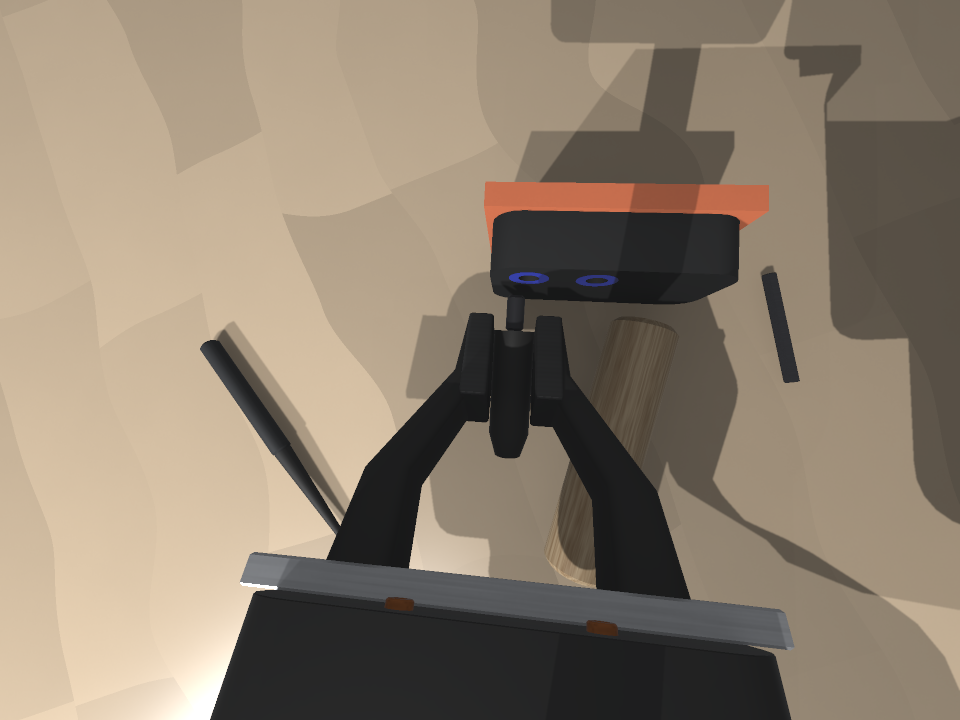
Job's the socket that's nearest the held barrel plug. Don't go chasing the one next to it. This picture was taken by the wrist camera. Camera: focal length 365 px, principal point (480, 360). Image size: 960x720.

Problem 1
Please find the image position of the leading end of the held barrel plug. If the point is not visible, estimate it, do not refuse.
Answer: (516, 295)

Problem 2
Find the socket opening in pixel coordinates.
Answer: (528, 278)

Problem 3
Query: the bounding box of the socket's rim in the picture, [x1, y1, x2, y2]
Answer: [518, 275, 539, 281]

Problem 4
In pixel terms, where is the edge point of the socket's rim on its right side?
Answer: (539, 278)

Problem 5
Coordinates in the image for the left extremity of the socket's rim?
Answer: (518, 278)

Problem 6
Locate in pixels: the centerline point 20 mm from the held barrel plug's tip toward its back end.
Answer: (512, 360)

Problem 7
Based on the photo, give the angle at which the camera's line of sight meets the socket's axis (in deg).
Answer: 74

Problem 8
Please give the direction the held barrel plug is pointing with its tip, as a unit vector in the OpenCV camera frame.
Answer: [0.05, -1.00, -0.06]

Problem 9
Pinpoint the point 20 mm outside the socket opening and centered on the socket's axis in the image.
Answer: (525, 344)

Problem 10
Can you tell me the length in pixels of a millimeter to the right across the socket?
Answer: 3.4

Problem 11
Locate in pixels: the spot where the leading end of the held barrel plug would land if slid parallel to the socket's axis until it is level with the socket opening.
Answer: (517, 281)

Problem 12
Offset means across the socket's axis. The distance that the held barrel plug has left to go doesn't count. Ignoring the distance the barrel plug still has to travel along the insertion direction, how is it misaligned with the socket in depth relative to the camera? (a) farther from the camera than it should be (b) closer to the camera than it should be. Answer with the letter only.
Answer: a

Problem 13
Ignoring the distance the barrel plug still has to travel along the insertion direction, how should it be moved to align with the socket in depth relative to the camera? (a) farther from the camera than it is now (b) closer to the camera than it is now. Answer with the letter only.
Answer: b

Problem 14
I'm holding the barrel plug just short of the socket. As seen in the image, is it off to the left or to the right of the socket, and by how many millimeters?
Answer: To the left, 3 mm

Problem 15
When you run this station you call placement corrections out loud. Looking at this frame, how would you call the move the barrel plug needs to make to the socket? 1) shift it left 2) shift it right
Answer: 2

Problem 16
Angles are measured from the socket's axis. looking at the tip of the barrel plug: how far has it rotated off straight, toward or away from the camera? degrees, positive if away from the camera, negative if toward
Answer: -7°

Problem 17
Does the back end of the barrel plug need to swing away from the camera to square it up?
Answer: No

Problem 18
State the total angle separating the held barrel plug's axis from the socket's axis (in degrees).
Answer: 7
